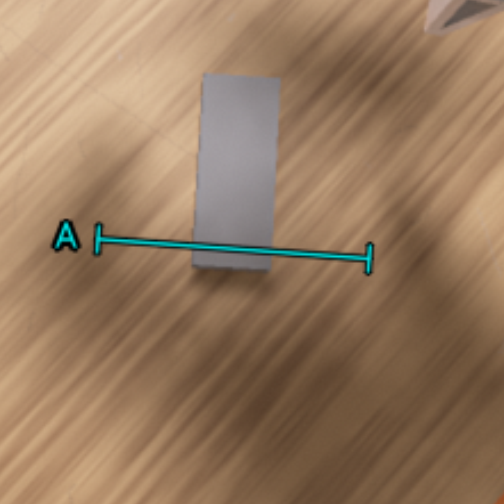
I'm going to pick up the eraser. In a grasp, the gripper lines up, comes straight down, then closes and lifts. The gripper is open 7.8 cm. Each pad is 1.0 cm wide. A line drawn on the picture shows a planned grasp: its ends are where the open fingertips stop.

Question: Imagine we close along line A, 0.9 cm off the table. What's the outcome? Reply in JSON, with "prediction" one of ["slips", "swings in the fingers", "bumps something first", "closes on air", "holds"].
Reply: {"prediction": "holds"}
